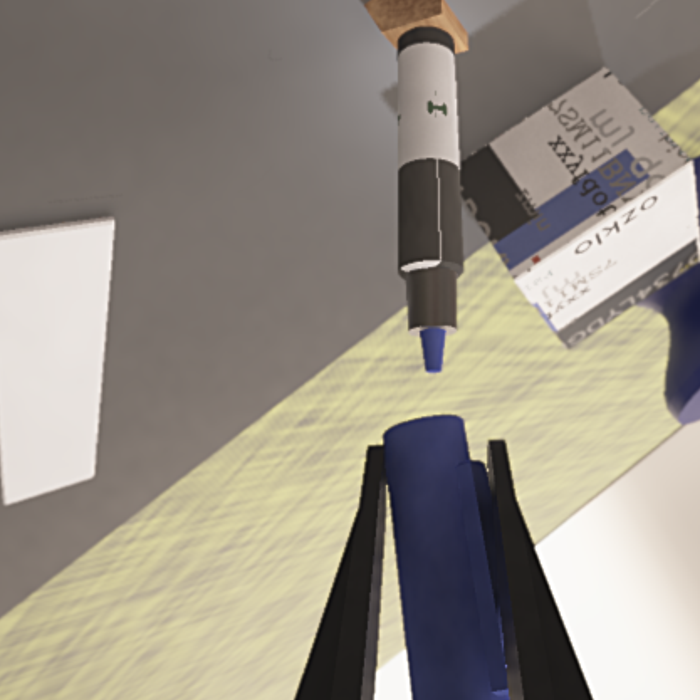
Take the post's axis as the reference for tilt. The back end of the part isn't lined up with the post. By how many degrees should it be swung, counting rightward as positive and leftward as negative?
-8°
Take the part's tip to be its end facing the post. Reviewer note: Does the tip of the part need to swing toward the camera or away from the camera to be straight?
The tip needs to swing 5° toward the camera.
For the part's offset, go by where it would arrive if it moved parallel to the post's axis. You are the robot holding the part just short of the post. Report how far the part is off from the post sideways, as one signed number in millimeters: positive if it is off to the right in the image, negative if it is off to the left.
-1.7 mm
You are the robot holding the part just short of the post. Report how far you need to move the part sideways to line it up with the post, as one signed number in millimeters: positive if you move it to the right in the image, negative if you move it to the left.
+1.7 mm
